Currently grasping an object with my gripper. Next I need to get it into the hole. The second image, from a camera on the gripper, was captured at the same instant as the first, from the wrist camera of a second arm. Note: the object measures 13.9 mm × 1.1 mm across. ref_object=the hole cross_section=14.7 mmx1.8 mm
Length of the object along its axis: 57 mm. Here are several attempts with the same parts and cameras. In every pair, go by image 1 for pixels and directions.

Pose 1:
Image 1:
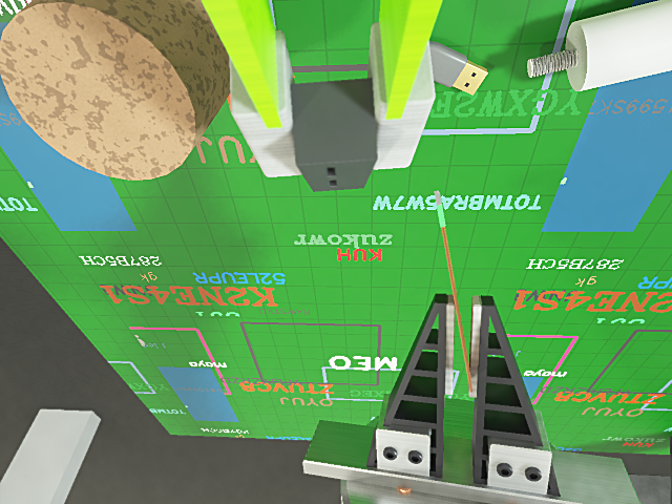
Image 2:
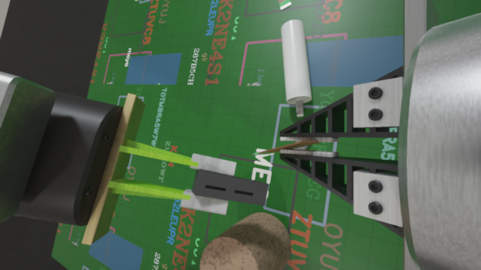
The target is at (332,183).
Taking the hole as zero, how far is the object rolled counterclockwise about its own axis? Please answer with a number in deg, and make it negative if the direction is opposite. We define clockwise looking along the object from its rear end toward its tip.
15

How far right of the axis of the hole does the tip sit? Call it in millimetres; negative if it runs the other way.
29.2

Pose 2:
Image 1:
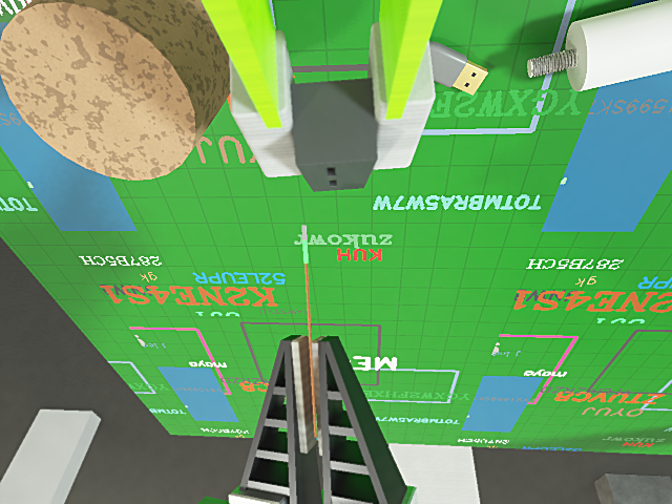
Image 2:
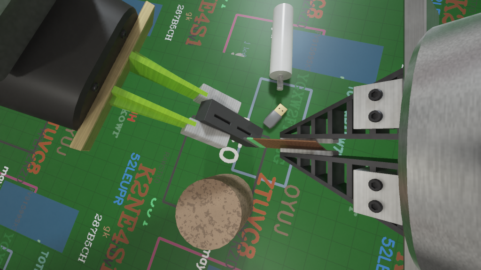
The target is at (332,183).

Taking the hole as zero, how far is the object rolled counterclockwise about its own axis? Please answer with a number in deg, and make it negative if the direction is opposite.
-4

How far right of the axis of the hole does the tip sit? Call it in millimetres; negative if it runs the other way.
-8.8

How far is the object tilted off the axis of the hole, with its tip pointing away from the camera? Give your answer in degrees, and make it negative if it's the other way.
0
